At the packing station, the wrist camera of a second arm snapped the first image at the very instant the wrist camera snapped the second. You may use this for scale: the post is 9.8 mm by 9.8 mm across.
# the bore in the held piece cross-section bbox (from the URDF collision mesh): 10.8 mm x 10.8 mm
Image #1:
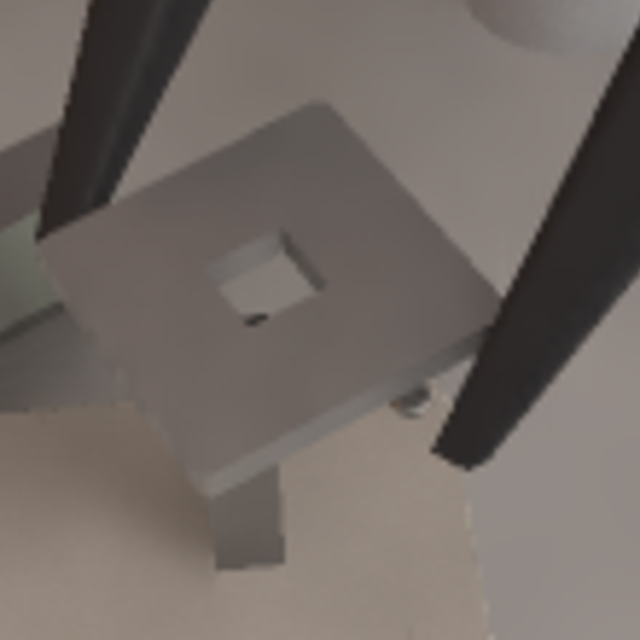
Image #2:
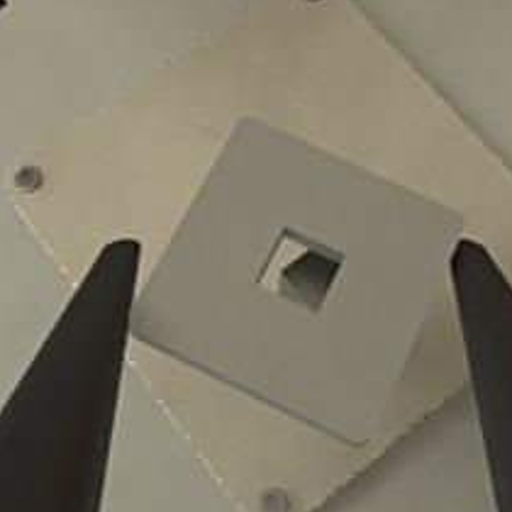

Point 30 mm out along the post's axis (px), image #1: x=214, y=179

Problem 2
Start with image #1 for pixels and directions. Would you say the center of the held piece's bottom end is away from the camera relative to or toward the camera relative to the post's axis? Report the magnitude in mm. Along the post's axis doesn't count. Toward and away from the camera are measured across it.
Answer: 0 mm

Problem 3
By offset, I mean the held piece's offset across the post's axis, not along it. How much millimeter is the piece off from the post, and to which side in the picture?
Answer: 5 mm to the right

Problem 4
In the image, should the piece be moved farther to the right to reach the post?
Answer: No
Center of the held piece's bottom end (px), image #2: x=298, y=278

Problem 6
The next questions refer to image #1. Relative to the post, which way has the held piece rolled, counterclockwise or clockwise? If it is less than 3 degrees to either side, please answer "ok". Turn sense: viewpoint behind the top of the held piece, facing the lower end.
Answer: Counterclockwise

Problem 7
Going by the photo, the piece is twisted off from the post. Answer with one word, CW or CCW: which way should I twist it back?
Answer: CW
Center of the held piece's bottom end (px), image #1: x=268, y=301
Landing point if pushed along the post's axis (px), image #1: x=271, y=345
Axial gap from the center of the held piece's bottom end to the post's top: 8 mm
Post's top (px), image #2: x=320, y=275

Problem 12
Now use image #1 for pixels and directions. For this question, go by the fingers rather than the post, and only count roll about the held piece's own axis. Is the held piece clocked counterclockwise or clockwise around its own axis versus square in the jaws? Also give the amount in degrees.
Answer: Clockwise, 26 degrees
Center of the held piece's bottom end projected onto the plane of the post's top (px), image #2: x=296, y=293
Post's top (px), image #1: x=230, y=349
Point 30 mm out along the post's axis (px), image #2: x=332, y=213
